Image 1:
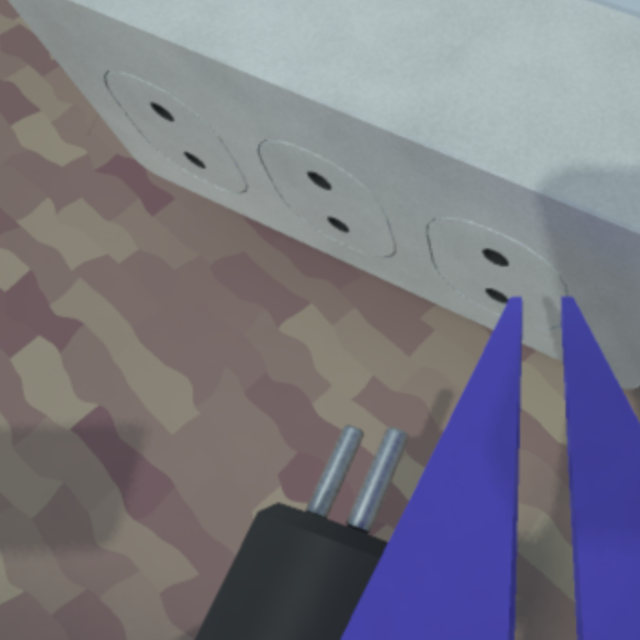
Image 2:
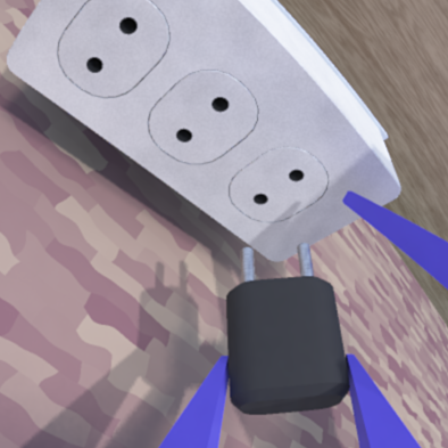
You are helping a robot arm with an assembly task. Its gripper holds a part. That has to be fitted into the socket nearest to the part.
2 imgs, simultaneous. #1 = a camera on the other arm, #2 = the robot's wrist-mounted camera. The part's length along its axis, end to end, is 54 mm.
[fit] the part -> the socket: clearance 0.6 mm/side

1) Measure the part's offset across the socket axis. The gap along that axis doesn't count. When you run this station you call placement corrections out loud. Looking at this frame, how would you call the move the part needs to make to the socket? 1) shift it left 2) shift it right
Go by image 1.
2
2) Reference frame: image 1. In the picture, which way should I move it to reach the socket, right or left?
right
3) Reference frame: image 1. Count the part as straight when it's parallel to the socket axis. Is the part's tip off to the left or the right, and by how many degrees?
The left, 7°
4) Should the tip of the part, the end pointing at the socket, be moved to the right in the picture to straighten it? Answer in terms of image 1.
Yes
